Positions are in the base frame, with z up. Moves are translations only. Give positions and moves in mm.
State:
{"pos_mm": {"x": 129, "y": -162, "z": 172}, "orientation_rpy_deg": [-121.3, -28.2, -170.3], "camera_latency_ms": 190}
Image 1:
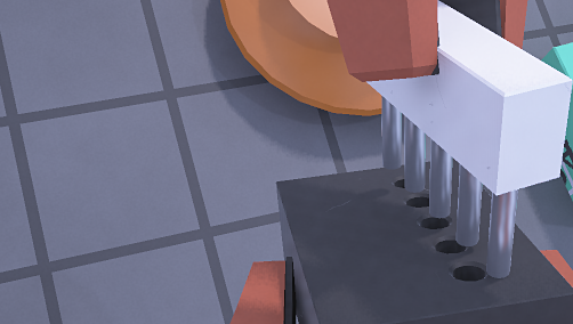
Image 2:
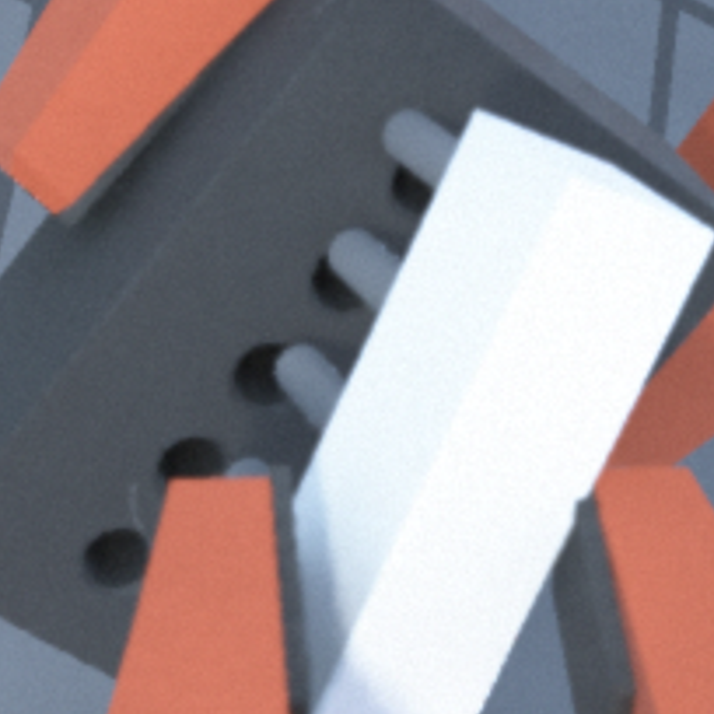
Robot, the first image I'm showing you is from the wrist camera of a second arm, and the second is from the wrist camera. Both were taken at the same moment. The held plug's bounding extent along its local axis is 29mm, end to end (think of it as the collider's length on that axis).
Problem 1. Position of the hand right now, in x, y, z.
{"x": 129, "y": -162, "z": 172}

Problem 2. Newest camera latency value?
190 ms

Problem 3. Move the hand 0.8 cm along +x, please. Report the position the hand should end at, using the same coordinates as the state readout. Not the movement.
{"x": 137, "y": -162, "z": 172}
